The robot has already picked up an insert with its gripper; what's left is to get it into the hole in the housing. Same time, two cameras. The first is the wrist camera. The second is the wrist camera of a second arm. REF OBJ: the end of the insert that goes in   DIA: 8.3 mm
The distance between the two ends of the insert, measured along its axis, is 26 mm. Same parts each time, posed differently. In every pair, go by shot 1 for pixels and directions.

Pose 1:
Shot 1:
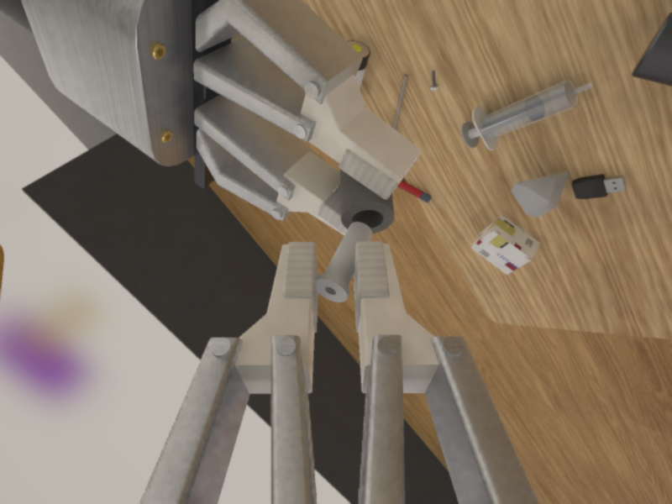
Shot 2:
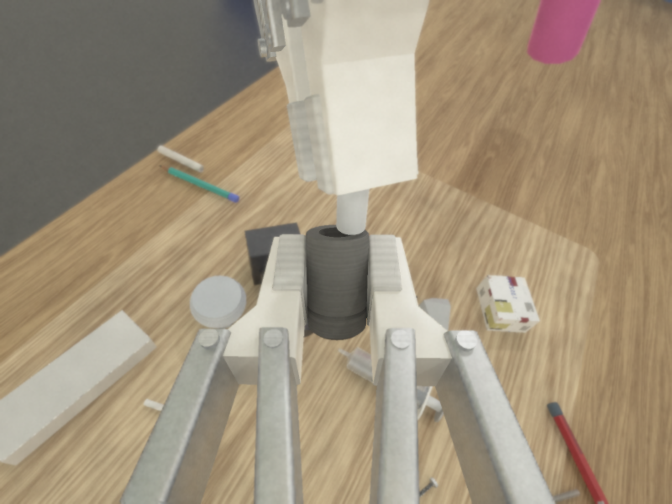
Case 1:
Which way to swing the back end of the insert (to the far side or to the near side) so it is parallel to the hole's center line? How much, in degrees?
far side, 9 deg
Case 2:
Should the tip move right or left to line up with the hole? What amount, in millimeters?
right, 3 mm
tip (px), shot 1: (360, 230)
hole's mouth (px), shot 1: (367, 219)

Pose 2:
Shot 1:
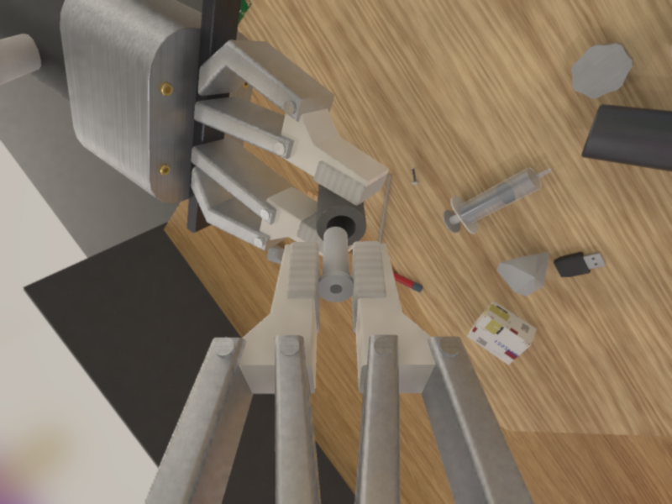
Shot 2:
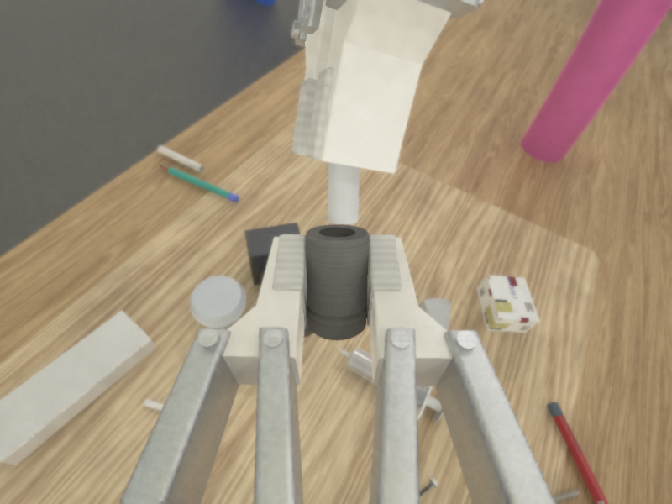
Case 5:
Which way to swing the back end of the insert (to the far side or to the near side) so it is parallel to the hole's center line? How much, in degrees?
0 deg
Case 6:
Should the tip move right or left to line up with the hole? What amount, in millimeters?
right, 2 mm
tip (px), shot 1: (335, 236)
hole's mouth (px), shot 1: (341, 227)

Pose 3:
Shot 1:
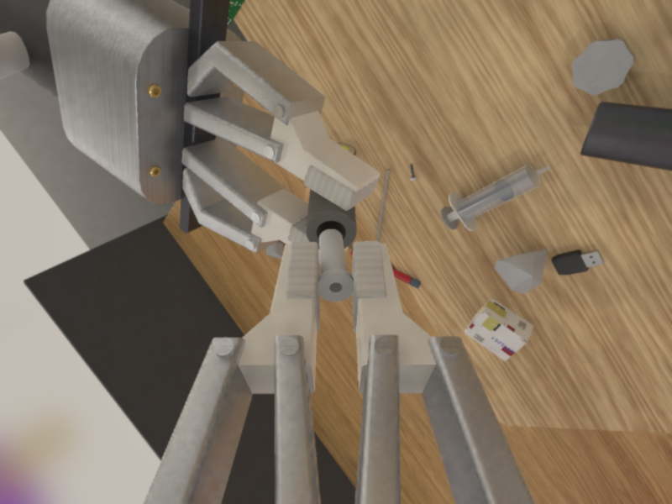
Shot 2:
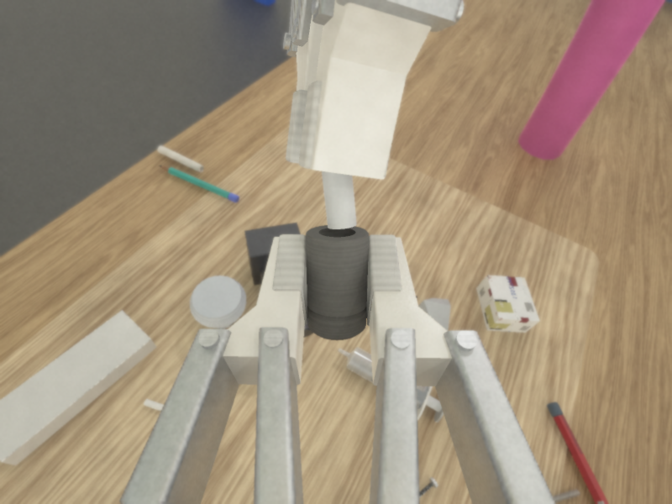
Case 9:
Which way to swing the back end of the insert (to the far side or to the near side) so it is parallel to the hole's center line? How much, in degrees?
far side, 5 deg
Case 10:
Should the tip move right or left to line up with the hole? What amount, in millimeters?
0 mm
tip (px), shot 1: (330, 239)
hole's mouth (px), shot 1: (331, 232)

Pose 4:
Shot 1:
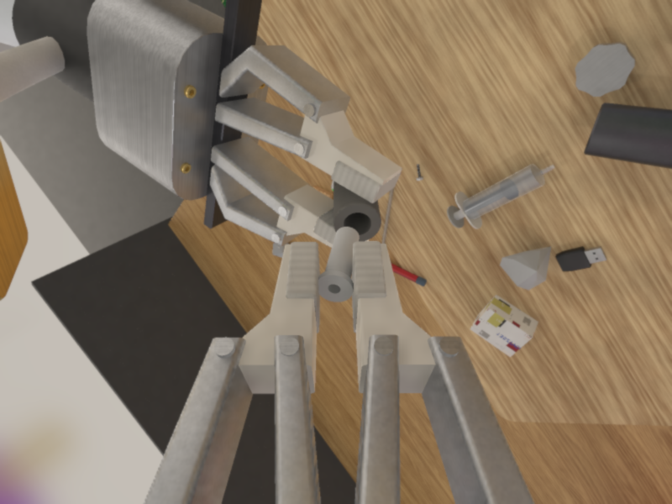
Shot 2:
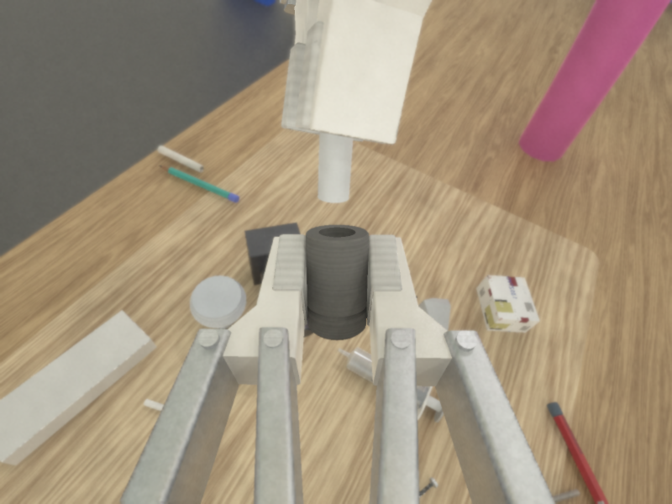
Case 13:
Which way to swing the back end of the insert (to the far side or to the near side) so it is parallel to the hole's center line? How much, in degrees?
far side, 1 deg
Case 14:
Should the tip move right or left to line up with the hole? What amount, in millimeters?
right, 4 mm
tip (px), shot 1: (347, 236)
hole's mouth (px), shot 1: (357, 224)
